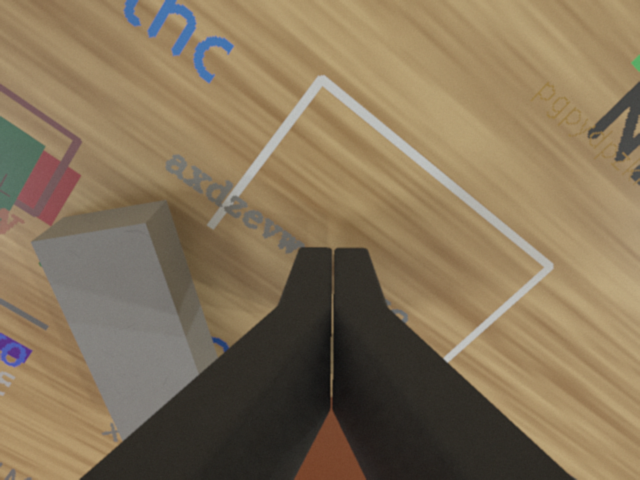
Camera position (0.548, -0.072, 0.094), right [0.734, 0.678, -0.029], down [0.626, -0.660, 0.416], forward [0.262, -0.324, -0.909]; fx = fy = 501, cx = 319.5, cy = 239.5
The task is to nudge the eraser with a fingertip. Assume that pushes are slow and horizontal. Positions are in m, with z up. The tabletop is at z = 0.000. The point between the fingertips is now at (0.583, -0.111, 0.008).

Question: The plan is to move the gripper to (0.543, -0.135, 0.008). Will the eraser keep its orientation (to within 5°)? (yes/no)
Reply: no

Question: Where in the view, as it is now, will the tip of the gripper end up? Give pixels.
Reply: (99, 252)

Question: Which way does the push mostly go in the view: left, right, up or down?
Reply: left

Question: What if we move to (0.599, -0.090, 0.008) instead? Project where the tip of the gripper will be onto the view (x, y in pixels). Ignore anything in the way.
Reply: (463, 282)
